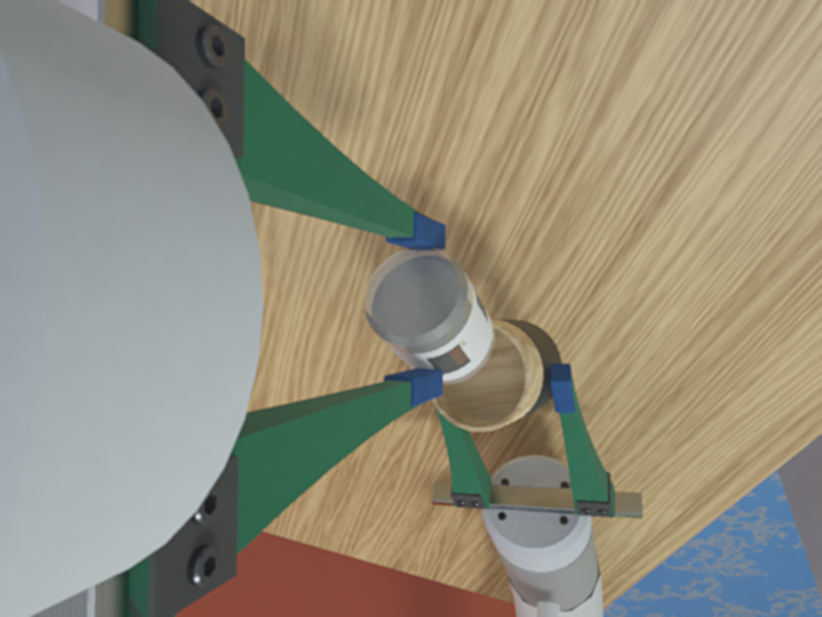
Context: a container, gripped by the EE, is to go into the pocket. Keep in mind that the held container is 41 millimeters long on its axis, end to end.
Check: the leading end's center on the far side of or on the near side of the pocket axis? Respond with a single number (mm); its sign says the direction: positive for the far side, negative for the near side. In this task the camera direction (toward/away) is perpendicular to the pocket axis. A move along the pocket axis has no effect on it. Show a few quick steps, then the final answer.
Leading end at (449, 341), pocket at (475, 375)
Gap along the axis ≈ 34.1 mm
Pushed straight in, it lands at (485, 338)
Its miss has a component of 15.3 px to the near side
Scale that way ≈ 2.44 px/mm
Offset = 15.3 / 2.44 = 6.3 mm
Answer: -6.3

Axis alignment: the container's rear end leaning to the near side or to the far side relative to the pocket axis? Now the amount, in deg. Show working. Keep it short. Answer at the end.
Leading end at (449, 341)
30 mm back along its center line: (424, 307)
If it were straight, that would be at (409, 344)
The difference has a component of 16.4 px to the near side
At about 3.04 px/mm, that's 16.4 / 3.04 = 5.4 mm
Its rear end leans asin(5.4 / 30) = 10° that way, so its leading end points to the far side
Answer: Near side, 10 deg

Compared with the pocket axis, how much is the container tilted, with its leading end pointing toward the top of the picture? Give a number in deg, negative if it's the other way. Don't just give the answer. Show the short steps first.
Leading end at (449, 341)
30 mm back along its center line: (424, 307)
If it were straight, that would be at (409, 344)
The difference has a component of 34.7 px toward the top of the picture
At about 3.39 px/mm, that's 34.7 / 3.39 = 10.2 mm
Its rear end leans asin(10.2 / 30) = 20° that way, so its leading end points toward the bottom of the picture
Answer: -20
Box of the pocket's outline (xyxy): [429, 324, 525, 427]
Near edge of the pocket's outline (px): (524, 369)
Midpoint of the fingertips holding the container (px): (429, 309)
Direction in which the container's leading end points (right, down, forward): [0.31, 0.38, 0.87]
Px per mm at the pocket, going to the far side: 2.4
